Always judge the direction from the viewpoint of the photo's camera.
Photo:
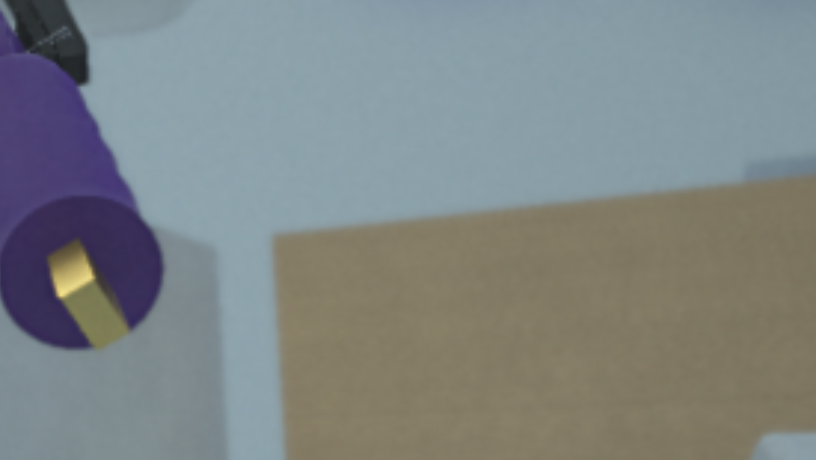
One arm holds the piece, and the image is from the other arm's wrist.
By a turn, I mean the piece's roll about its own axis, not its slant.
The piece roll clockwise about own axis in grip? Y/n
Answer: no
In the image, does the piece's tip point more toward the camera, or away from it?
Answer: toward
